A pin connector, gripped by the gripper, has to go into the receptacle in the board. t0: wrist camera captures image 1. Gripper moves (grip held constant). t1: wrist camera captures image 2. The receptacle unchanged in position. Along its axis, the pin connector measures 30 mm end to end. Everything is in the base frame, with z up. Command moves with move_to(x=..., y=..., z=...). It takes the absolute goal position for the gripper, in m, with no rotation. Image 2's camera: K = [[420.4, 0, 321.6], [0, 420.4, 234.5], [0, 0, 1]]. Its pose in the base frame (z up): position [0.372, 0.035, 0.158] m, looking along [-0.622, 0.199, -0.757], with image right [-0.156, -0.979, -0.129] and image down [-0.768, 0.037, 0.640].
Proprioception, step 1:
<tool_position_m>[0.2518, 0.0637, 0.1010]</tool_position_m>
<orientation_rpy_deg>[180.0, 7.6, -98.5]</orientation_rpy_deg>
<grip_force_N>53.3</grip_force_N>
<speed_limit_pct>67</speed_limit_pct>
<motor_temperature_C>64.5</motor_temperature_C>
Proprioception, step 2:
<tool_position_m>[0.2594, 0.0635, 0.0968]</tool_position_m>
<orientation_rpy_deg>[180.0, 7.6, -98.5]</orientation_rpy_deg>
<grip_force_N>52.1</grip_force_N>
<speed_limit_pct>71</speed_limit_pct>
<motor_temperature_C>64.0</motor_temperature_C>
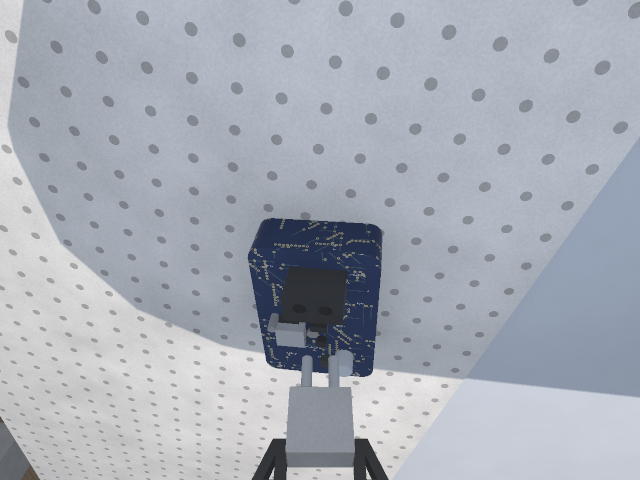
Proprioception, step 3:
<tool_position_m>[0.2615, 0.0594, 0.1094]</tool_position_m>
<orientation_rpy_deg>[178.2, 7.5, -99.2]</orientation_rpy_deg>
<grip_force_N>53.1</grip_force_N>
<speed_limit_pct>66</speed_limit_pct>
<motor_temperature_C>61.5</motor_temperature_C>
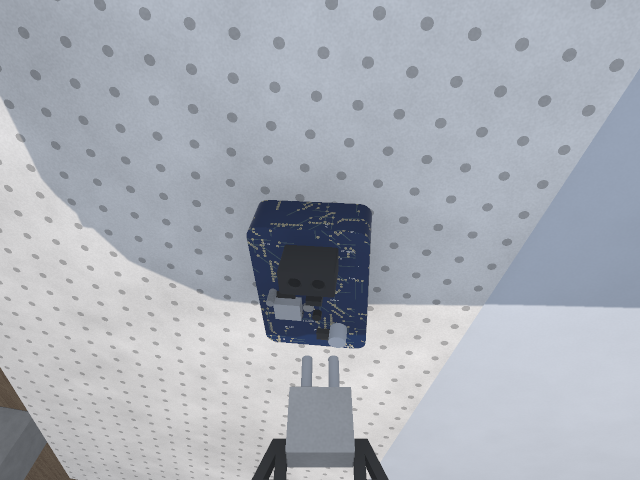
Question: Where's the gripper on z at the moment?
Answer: 0.1094 m
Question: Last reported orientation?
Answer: [178.2, 7.5, -99.2]
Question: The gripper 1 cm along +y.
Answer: move_to(x=0.2615, y=0.0694, z=0.1094)
